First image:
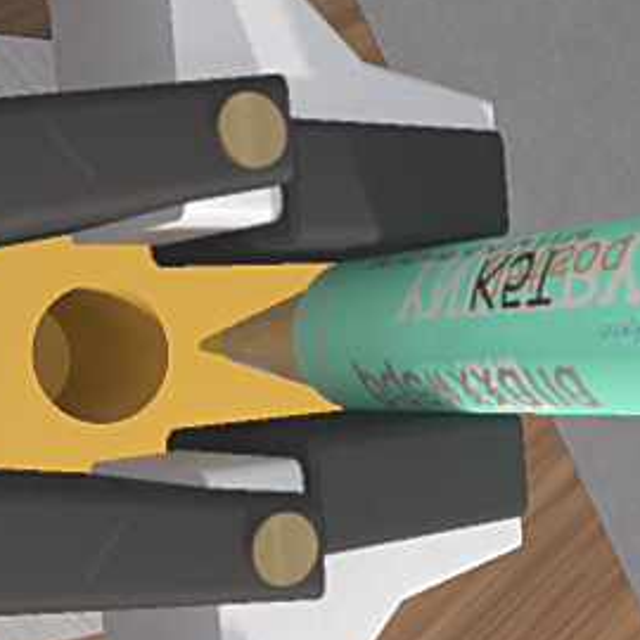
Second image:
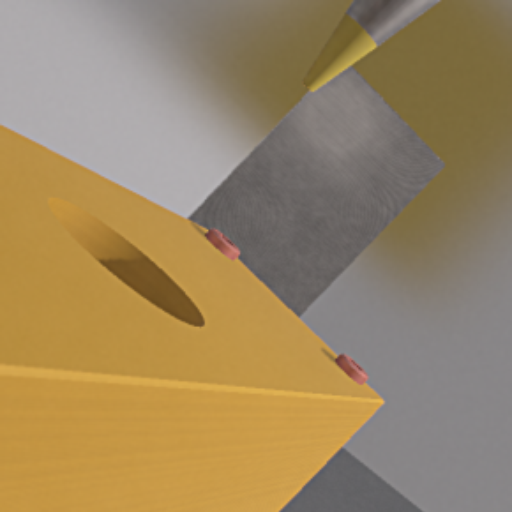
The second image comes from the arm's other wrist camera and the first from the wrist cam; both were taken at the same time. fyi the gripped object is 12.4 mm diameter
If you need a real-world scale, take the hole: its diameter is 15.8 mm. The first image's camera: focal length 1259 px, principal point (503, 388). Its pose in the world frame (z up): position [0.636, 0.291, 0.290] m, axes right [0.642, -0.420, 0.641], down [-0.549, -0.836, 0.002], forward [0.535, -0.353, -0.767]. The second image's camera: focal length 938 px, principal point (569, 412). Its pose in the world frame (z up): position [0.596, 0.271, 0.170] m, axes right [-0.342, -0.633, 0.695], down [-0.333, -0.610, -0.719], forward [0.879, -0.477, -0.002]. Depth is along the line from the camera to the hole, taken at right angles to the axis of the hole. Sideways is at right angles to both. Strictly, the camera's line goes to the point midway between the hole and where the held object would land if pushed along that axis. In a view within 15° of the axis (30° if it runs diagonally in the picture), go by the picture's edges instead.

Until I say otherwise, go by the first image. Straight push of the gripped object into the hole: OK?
Not yet. Move the gripped object 0.0015 m closer to the camera. Then guide it straight in.
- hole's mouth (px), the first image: (102, 353)
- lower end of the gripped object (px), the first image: (204, 345)
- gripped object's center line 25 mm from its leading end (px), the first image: (341, 336)
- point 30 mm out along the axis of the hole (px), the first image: (230, 347)
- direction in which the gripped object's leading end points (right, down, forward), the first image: [-0.64, 0.01, 0.77]
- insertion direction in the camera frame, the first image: [-0.64, 0.00, 0.77]
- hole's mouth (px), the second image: (130, 263)
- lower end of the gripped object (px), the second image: (307, 87)
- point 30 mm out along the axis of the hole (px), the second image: (370, 14)
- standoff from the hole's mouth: 0.0217 m
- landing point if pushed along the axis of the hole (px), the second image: (136, 264)
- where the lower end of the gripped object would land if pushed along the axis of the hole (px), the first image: (115, 350)
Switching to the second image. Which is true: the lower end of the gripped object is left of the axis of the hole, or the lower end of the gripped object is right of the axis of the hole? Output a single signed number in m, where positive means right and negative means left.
0.0004
